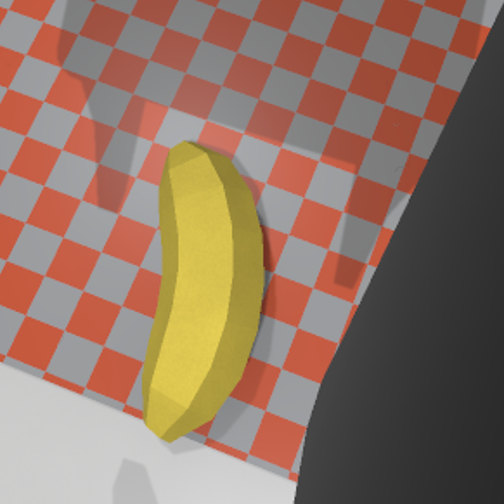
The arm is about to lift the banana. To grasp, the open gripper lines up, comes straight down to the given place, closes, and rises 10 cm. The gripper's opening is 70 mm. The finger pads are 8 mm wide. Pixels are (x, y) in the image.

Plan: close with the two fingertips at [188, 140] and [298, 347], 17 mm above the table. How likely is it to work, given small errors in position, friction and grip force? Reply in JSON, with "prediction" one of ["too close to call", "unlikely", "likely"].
{"prediction": "unlikely"}
